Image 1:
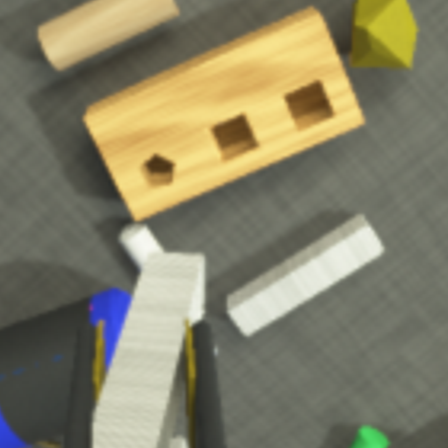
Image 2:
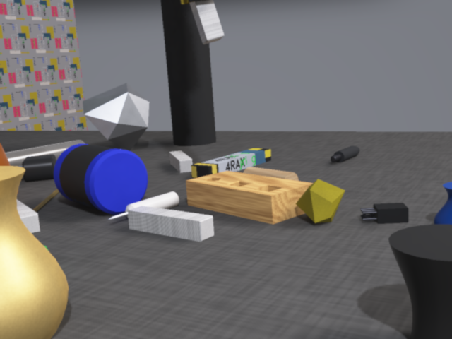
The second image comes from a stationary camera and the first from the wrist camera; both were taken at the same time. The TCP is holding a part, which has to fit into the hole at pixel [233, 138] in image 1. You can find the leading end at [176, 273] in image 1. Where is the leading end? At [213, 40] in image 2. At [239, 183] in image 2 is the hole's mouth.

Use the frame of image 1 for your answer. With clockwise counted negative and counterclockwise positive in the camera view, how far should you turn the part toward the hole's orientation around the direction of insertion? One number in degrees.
+23.9°
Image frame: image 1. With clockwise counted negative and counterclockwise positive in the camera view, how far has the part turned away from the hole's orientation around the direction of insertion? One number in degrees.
-23.9°
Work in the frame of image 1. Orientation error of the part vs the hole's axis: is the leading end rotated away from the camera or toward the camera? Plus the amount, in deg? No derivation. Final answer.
toward, 11.3°
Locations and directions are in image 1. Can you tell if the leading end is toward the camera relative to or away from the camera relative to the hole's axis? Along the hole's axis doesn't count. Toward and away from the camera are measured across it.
away
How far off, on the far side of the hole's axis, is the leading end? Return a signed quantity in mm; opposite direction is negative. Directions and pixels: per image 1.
+3.6
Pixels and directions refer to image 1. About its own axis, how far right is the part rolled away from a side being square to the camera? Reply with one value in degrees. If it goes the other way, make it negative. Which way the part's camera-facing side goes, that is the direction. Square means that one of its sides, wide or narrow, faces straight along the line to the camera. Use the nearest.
-14.1
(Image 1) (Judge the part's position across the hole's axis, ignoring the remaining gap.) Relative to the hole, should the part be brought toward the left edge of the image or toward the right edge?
It should be brought toward the right edge.
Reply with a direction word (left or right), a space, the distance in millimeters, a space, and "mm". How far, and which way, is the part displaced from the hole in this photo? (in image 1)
left 16.2 mm
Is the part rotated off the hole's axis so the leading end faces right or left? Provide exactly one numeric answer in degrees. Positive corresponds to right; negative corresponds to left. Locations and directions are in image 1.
+9.8
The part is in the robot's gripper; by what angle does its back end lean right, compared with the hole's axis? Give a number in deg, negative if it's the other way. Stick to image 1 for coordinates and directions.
-9.8
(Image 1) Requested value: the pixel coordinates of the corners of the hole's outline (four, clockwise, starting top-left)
[207, 129], [243, 113], [258, 148], [223, 163]
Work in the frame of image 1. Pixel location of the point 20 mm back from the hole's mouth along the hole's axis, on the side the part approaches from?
[237, 157]
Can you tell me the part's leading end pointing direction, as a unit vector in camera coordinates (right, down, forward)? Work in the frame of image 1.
[0.18, -0.54, 0.82]
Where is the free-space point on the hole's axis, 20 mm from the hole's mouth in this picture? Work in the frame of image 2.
[236, 151]
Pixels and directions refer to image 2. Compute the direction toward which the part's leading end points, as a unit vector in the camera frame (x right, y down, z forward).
[0.31, 0.95, 0.09]
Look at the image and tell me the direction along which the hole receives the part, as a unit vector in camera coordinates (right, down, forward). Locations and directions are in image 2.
[0.07, 0.98, 0.19]
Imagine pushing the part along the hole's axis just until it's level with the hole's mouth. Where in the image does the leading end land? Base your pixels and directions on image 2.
[223, 180]
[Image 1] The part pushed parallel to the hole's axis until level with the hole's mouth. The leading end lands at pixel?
[179, 154]
